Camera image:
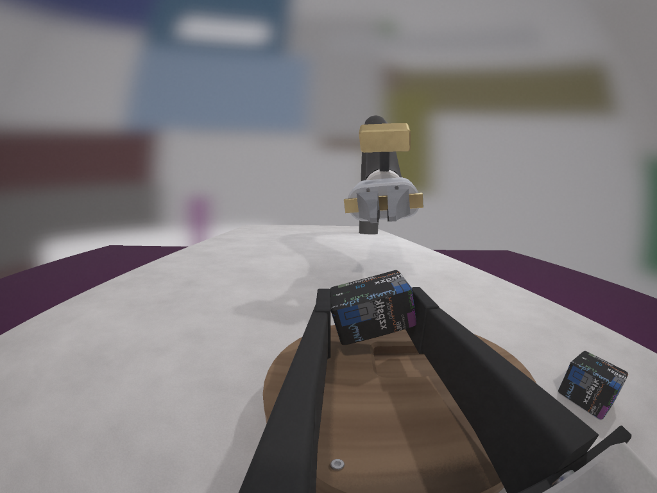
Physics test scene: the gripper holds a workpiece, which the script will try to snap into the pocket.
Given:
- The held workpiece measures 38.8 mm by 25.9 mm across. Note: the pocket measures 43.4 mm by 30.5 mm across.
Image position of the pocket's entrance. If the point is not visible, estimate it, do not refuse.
[415, 357]
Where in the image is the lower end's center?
[375, 323]
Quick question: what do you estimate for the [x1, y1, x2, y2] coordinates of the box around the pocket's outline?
[372, 341, 463, 375]
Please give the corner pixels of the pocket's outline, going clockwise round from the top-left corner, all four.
[372, 343], [444, 341], [463, 370], [378, 375]
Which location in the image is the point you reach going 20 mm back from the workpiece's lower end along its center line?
[368, 290]
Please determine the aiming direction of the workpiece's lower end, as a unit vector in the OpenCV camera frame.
[0.26, 0.93, 0.25]
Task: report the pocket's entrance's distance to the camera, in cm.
14.3 cm
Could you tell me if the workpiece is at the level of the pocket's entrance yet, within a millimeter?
no
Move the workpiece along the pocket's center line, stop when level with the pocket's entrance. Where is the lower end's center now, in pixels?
[373, 347]
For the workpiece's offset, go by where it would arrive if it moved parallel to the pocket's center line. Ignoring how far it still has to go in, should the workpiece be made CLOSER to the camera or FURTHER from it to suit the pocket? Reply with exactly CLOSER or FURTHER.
CLOSER
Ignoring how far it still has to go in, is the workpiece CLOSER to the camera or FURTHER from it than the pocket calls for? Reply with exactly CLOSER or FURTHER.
FURTHER
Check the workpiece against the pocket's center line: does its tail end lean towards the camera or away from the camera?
towards
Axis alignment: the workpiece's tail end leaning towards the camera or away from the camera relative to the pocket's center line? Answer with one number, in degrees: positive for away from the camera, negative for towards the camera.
-10.5
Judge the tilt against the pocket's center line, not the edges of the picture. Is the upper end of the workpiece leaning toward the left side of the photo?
Yes
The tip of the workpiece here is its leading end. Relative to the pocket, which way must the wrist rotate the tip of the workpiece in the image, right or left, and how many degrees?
Left, 14.1 degrees
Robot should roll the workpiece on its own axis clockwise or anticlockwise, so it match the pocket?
clockwise
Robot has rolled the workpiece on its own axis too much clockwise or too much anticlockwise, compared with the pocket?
anticlockwise
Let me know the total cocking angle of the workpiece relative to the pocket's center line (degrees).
17.5°
